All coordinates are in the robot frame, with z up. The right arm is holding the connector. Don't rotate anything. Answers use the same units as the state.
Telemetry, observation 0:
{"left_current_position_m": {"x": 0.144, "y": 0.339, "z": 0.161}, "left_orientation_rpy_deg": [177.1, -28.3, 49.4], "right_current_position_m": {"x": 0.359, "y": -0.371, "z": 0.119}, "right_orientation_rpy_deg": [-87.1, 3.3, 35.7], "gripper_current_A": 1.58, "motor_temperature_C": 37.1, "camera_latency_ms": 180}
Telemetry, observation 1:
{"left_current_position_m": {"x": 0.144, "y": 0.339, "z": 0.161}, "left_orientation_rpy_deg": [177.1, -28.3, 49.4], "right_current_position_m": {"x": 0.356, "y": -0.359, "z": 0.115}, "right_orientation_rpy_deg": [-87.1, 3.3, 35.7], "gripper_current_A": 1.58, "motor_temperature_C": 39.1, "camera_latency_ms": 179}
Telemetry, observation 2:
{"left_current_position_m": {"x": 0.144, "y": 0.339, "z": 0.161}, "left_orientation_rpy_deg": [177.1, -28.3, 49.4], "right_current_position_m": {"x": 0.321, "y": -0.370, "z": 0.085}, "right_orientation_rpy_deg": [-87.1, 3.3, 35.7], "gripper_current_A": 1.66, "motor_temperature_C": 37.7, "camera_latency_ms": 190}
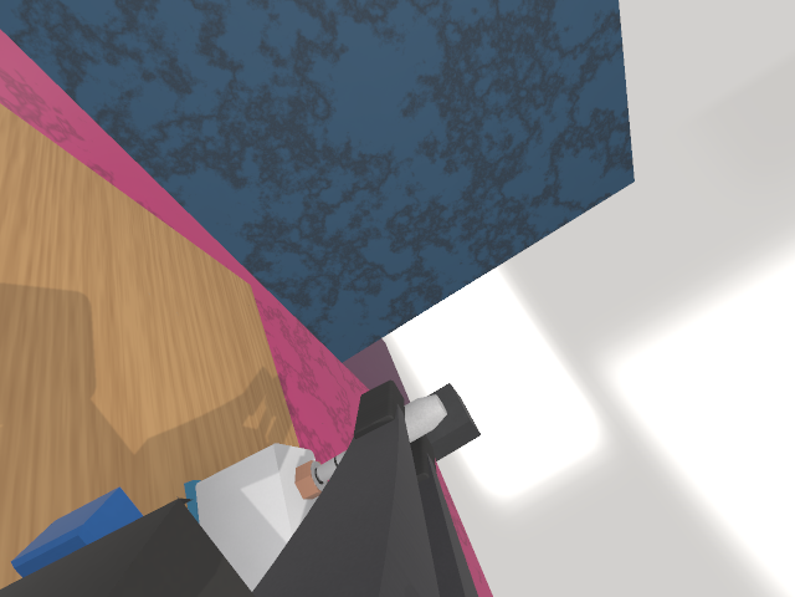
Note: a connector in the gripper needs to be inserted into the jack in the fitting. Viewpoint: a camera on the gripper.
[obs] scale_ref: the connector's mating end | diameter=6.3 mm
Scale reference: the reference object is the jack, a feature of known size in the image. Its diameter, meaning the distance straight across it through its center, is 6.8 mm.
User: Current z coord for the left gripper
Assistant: 0.161 m
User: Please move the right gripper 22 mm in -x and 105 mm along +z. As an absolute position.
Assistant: {"x": 0.299, "y": -0.370, "z": 0.190}
